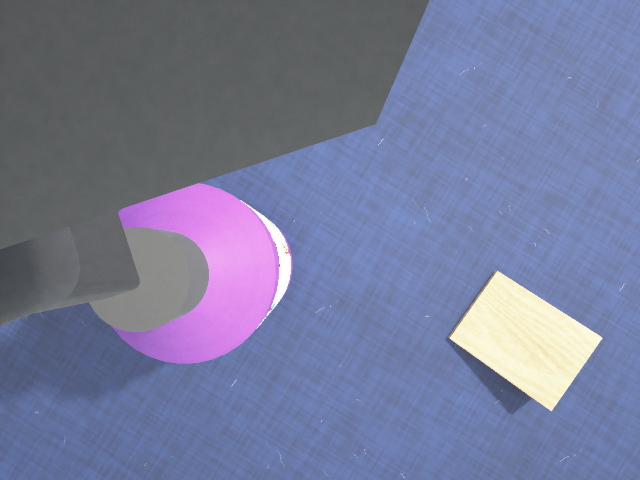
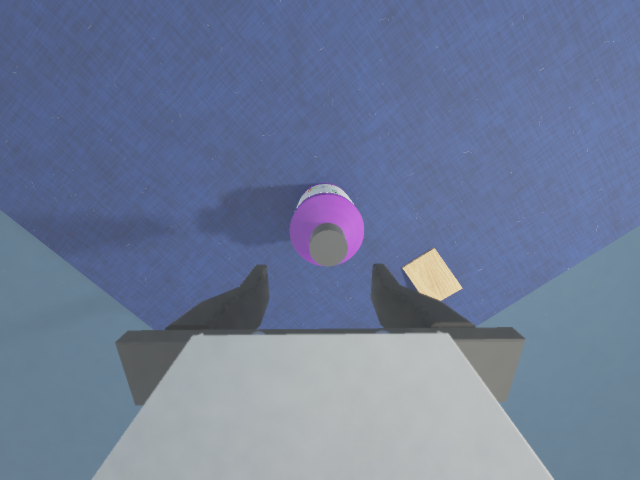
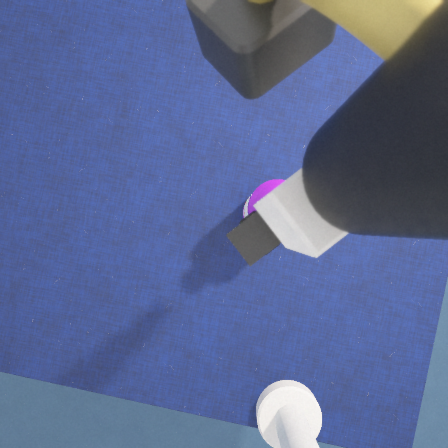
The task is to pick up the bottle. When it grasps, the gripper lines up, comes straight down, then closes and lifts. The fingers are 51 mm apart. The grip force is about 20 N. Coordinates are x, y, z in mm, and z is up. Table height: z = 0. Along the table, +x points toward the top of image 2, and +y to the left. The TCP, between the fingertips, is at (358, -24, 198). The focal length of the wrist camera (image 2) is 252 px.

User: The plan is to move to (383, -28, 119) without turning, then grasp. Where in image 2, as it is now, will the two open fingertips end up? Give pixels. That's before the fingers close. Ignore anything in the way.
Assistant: (291, 203) and (359, 203)

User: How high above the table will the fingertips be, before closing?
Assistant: 119 mm

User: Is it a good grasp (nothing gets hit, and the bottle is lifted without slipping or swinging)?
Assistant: No

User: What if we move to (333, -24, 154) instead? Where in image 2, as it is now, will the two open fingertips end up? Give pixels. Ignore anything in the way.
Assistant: (282, 284) and (356, 283)

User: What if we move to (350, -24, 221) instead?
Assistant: (258, 326) and (381, 325)

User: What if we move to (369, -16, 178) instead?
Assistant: (259, 248) and (350, 247)

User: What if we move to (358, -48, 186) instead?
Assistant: (318, 272) and (412, 271)
